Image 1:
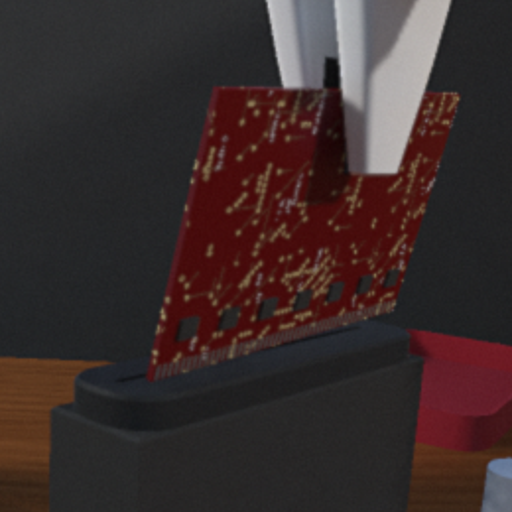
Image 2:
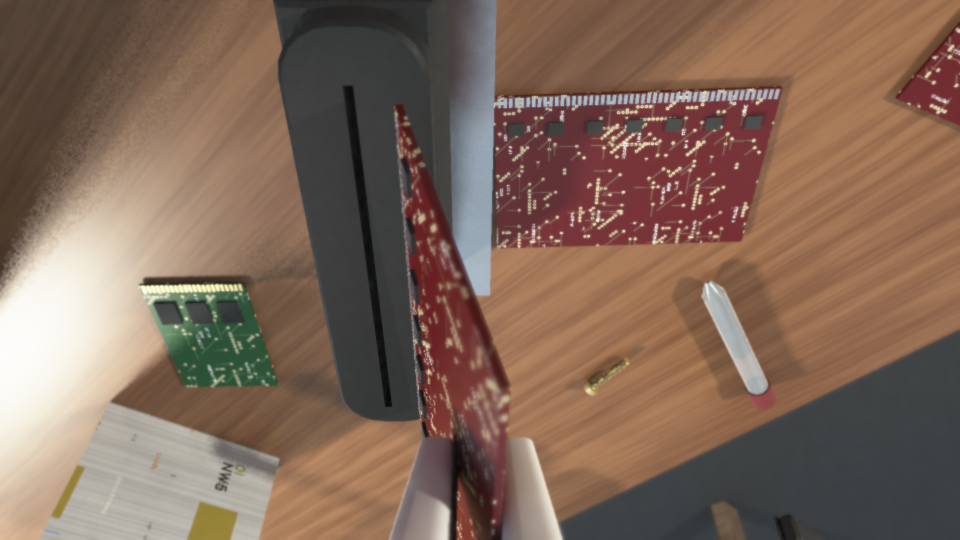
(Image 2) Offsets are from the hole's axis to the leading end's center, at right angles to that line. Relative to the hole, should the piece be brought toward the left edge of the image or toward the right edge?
It should be brought toward the left edge.

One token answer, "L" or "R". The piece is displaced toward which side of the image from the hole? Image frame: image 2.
R

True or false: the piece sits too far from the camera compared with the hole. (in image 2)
False

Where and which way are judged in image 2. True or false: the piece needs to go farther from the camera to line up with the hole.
True

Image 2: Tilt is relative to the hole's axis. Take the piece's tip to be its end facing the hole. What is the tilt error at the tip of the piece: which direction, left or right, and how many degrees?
Left, 16°

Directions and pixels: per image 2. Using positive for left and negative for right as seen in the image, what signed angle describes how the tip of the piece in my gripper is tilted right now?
16°

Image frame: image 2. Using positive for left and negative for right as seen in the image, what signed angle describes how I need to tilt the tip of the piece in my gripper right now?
-16°
